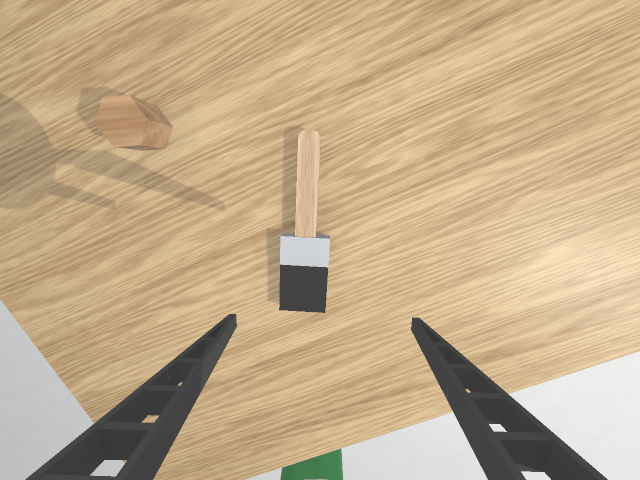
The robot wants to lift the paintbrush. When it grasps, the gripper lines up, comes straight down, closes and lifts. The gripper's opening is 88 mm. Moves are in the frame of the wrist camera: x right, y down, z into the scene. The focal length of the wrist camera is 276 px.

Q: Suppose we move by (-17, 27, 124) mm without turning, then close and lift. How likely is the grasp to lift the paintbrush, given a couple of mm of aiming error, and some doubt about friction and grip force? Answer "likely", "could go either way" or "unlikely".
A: unlikely

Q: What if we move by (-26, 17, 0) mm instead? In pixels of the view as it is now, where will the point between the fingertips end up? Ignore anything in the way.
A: (271, 356)

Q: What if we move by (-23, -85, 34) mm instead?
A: (286, 169)

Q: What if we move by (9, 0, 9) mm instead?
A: (341, 317)

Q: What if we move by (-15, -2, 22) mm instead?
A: (297, 307)

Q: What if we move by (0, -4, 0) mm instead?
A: (323, 313)

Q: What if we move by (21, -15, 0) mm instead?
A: (364, 291)

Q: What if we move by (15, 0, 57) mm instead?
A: (343, 298)

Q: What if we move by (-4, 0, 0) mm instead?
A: (315, 321)
